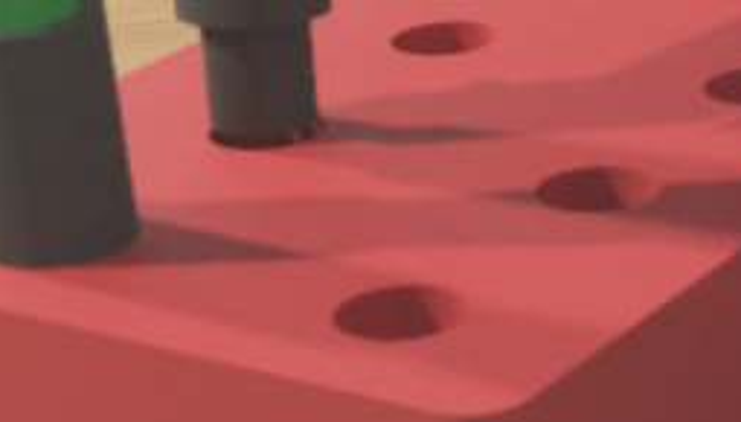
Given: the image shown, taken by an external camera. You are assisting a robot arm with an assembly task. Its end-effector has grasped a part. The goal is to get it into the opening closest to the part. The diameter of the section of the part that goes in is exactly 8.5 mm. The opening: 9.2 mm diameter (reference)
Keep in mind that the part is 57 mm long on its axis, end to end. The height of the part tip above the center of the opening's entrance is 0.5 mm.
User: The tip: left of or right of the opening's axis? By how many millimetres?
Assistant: 0 mm

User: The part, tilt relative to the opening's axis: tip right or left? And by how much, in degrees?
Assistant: left, 2°

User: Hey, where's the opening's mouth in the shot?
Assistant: (266, 129)

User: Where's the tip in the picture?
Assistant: (264, 123)

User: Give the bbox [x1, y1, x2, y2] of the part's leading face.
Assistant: [212, 110, 316, 136]

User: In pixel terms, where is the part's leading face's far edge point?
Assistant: (262, 110)

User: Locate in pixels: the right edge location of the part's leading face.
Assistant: (316, 119)

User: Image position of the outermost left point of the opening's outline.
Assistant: (207, 136)

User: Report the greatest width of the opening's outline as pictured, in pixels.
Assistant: 118 px

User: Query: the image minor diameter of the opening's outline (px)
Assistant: 39 px

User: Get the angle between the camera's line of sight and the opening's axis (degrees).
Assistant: 71°

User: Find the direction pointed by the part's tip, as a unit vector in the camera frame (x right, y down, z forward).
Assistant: [0.04, 0.89, 0.45]

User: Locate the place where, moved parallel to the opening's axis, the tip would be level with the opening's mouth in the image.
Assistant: (265, 129)

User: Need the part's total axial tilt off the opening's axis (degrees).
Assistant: 5°
